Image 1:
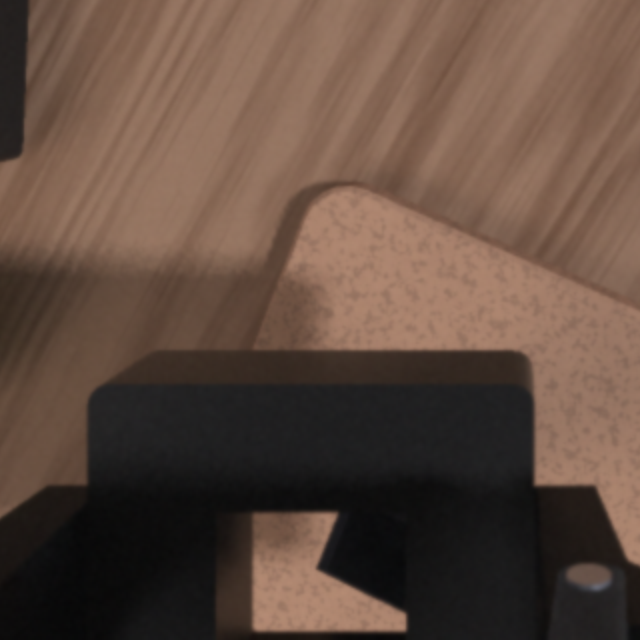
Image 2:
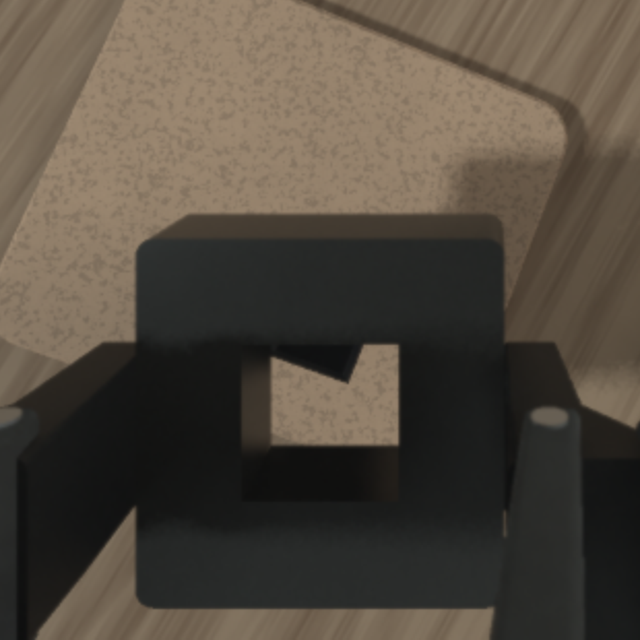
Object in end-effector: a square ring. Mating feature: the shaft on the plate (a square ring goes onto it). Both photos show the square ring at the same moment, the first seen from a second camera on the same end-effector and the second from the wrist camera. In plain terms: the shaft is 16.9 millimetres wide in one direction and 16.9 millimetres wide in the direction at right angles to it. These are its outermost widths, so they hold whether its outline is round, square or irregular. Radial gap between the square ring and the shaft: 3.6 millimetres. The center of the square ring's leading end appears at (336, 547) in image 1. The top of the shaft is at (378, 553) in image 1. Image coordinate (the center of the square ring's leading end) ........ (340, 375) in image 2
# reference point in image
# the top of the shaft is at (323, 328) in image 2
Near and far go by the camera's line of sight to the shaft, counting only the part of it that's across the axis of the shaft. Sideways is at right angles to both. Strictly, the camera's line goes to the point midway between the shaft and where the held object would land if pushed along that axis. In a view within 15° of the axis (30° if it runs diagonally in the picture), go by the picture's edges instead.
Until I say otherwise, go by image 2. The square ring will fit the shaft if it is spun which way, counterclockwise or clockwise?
clockwise
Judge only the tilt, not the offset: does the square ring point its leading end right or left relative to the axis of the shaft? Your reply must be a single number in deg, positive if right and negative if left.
8.9
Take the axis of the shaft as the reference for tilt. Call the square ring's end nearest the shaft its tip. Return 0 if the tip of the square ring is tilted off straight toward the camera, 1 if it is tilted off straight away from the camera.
0
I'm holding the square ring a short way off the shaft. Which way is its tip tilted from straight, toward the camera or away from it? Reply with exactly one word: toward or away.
toward
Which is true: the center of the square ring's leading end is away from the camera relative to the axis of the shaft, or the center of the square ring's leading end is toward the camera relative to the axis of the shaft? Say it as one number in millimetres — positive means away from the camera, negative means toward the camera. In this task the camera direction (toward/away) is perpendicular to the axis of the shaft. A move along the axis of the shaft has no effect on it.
5
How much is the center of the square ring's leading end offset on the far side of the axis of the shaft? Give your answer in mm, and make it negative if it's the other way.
5
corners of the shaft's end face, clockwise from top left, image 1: (355, 498), (431, 535), (401, 608), (326, 570)
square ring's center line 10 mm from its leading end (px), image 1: (322, 580)
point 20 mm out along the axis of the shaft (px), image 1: (333, 633)
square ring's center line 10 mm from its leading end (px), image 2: (329, 402)
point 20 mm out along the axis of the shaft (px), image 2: (318, 363)
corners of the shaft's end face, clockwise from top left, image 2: (304, 282), (369, 306), (342, 373), (276, 350)
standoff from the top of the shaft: 9 mm
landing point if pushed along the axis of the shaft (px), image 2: (341, 358)
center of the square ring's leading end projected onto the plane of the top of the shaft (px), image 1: (356, 515)
